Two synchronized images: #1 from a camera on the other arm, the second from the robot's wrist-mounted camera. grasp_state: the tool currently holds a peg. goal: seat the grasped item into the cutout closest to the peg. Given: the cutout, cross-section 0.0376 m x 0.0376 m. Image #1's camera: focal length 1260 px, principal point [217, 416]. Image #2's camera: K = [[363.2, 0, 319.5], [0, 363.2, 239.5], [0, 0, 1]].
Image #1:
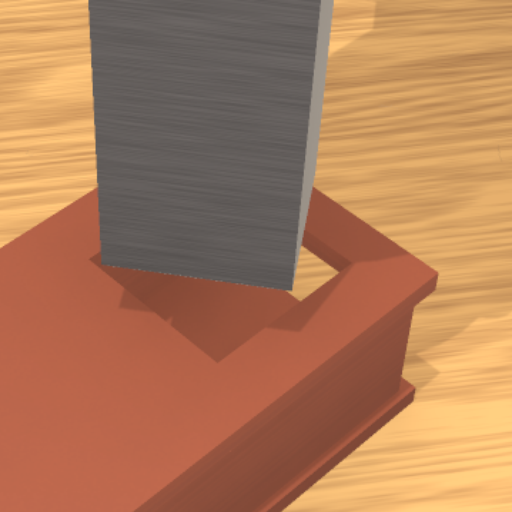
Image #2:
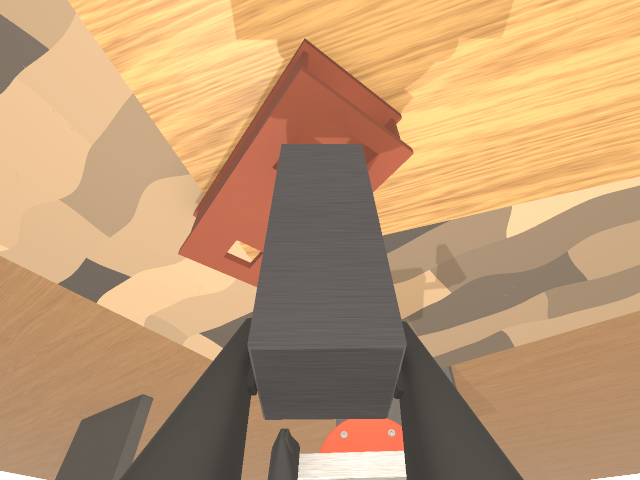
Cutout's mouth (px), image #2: [324, 160]
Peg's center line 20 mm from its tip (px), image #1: [215, 132]
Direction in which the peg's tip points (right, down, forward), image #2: [-0.01, -0.64, 0.77]
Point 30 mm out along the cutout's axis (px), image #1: [220, 145]
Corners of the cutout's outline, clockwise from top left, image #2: [315, 110], [378, 153], [331, 202], [272, 167]
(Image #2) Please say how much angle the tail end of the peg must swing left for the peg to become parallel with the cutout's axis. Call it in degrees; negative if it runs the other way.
+0.9
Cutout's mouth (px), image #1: [220, 261]
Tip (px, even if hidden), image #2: [321, 178]
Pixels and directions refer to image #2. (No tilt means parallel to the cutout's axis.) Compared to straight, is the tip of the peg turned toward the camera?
No
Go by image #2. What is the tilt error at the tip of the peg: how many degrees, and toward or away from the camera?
5.3° away from the camera
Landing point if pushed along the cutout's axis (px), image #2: [321, 163]
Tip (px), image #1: [212, 220]
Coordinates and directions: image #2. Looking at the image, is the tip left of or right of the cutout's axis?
Left
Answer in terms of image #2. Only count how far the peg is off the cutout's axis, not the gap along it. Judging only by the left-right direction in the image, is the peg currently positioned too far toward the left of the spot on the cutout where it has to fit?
Yes
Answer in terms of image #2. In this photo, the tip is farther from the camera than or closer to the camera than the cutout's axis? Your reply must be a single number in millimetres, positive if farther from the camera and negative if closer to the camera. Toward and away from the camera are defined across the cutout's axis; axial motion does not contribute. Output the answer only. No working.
+1.6
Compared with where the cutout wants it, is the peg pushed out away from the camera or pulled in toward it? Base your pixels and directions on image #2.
Pushed out
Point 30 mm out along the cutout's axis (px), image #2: [324, 198]
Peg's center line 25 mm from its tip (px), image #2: [322, 208]
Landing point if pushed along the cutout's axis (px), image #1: [213, 265]
